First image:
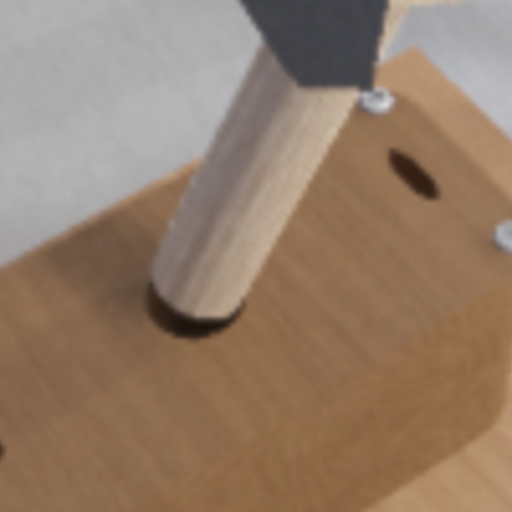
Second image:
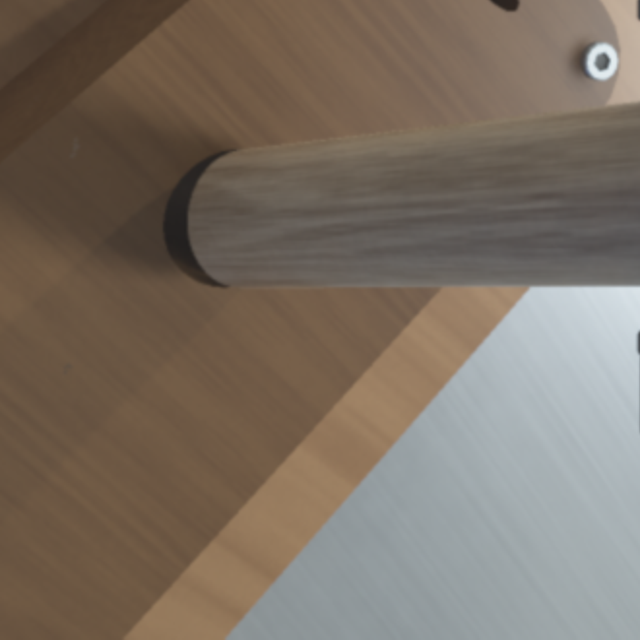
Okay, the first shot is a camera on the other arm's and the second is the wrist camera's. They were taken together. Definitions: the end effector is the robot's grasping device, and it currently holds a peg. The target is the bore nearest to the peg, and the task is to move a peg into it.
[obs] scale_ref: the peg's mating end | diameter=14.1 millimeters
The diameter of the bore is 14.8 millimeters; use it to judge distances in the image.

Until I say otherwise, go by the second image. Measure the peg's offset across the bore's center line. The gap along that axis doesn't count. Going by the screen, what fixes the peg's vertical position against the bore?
Bring it lower

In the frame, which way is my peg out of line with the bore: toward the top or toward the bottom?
top

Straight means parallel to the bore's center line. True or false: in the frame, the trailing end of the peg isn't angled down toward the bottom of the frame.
True

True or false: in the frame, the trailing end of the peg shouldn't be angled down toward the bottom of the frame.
False

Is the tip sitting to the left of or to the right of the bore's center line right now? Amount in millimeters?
right, 0.4 mm
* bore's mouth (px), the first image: (195, 297)
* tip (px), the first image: (197, 280)
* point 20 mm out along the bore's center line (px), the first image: (182, 211)
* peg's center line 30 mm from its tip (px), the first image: (275, 131)
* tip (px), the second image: (246, 217)
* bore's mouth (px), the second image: (235, 218)
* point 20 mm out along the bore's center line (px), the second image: (286, 265)
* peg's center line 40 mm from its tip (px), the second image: (539, 199)
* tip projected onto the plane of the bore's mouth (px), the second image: (239, 211)
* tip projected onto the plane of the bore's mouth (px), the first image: (199, 293)

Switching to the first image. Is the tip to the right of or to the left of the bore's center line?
right

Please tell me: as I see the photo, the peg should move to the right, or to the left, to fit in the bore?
To the left

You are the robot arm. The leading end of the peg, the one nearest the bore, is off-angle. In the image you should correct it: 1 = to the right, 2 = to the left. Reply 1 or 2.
1

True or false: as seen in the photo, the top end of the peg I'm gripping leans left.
False
